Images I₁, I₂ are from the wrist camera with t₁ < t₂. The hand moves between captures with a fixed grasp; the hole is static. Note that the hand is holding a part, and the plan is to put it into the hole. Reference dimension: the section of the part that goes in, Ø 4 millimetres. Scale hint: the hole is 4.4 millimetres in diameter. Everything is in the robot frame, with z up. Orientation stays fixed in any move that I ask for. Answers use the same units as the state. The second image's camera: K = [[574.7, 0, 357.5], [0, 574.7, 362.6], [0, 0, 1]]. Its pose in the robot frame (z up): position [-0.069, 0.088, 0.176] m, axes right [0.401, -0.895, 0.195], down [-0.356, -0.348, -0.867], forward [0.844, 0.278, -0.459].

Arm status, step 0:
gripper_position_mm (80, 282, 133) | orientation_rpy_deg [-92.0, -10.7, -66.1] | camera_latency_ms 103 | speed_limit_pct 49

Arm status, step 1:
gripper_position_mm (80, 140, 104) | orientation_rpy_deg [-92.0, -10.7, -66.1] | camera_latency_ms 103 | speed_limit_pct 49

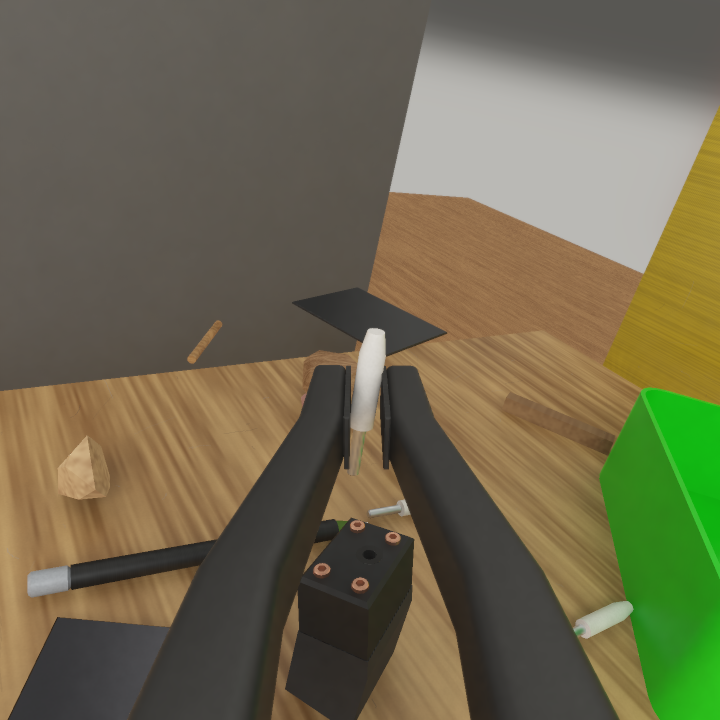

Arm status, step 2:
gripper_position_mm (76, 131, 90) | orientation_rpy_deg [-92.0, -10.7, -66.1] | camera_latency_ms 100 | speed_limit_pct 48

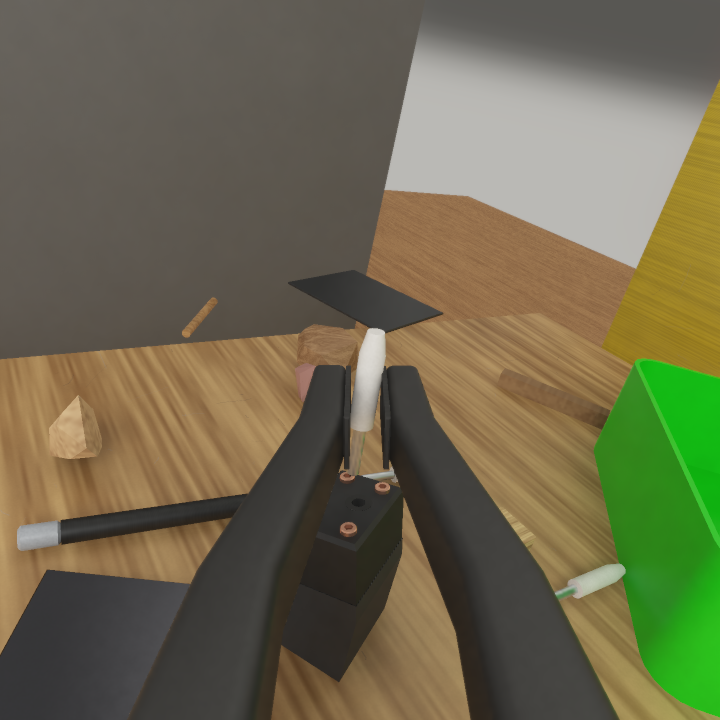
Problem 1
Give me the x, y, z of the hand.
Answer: (76, 131, 90)
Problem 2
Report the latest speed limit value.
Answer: 48%
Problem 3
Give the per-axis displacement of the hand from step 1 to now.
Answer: (-4, -9, -14)
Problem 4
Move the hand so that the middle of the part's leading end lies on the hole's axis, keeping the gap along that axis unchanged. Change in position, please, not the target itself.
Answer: (-1, -3, 1)
